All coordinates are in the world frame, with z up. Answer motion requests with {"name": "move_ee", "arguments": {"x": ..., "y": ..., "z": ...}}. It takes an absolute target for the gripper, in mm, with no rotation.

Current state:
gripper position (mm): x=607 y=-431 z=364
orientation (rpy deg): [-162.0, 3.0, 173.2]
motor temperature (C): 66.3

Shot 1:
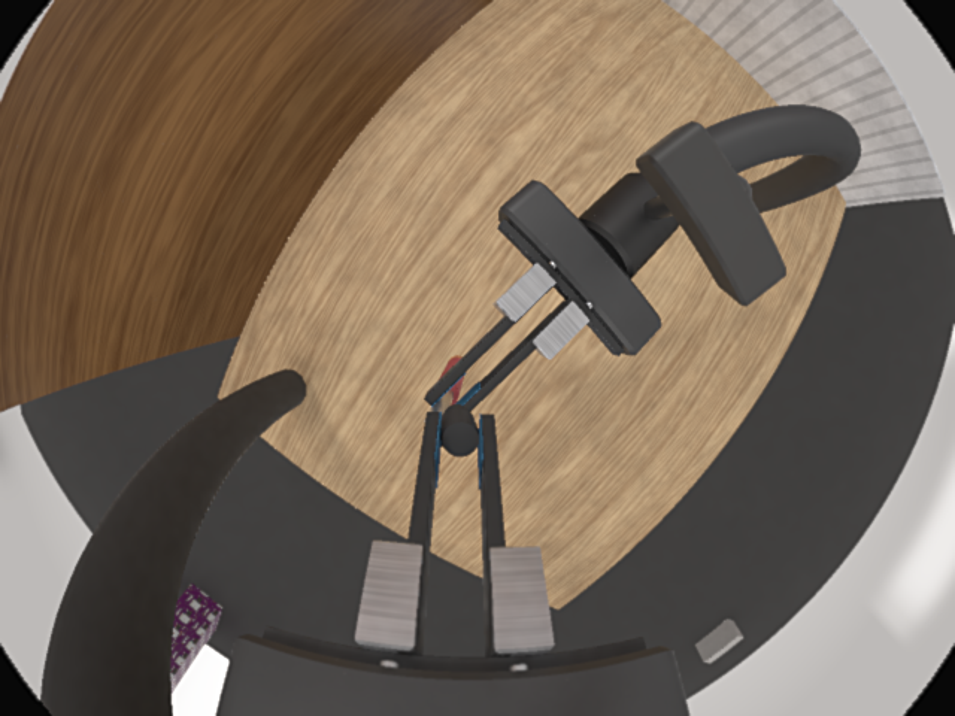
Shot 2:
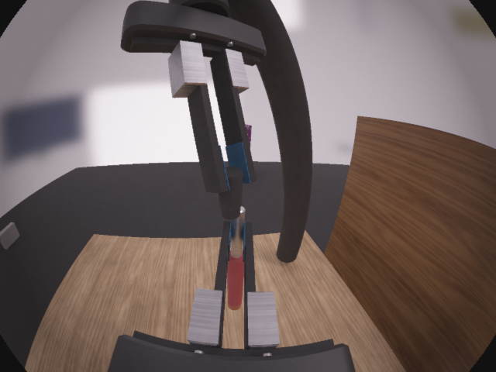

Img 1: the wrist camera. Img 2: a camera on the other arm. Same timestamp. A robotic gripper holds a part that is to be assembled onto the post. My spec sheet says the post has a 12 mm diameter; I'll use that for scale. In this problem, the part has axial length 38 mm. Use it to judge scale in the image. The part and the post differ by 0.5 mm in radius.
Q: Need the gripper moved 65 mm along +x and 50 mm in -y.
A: {"name": "move_ee", "arguments": {"x": 672, "y": -481, "z": 364}}
